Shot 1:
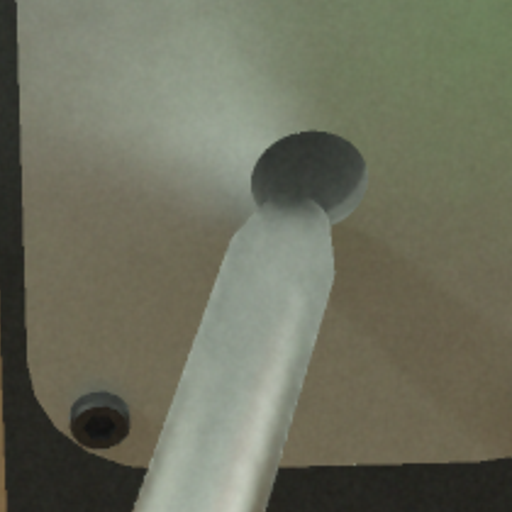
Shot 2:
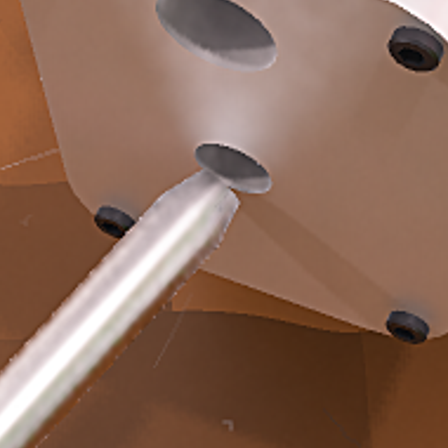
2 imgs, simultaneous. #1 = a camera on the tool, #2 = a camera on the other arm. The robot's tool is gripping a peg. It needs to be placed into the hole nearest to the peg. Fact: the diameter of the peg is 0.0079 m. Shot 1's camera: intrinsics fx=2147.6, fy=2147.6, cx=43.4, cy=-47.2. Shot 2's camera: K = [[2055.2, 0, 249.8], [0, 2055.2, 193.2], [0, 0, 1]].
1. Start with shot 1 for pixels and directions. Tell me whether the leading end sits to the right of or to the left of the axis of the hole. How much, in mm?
left, 1.7 mm
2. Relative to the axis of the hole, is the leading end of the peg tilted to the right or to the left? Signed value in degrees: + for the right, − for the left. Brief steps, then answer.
Leading end at (294, 221)
20 mm back along its center line: (231, 414)
If it were straight, that would be at (330, 391)
The difference has a component of 103.3 px to the left
At about 15.22 px/mm, that's 103.3 / 15.22 = 6.8 mm
Its back end leans asin(6.8 / 20) = 20° that way, so its leading end points to the right
Answer: 20
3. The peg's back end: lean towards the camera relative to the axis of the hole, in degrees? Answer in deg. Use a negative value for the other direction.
-4
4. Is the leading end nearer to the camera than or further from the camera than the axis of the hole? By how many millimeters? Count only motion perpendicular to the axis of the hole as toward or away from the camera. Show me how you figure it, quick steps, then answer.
Shot 1: leading end at (294, 221), hole at (309, 181)
Shot 2: leading end at (220, 187), hole at (232, 168)
Let g be the gap along the axis, d the offset away from shot 1's camera, and s the offset to the right in shot 1
s ≈ -1.7 mm
In shot 1 it looks 2.6 mm out along the axis: 0.55 g + 0.84 d + 0.01 s = 2.6
In shot 2 it looks 2.2 mm out along the axis: 0.9 g + 0.38 d - 0.21 s = 2.2
Solving: g = 1.0 mm, d = 2.5 mm
Answer: further, 2.5 mm
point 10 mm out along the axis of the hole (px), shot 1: (327, 259)
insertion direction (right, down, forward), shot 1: [-0.01, -0.44, 0.90]
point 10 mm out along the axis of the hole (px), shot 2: (193, 249)
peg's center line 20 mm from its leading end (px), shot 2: (90, 330)
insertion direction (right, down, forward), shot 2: [0.39, -0.81, 0.43]
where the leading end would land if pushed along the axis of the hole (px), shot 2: (224, 178)
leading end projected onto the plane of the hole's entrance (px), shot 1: (292, 213)
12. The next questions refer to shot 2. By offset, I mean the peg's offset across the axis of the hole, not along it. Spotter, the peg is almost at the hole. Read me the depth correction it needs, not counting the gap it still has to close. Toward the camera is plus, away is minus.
+3.0 mm
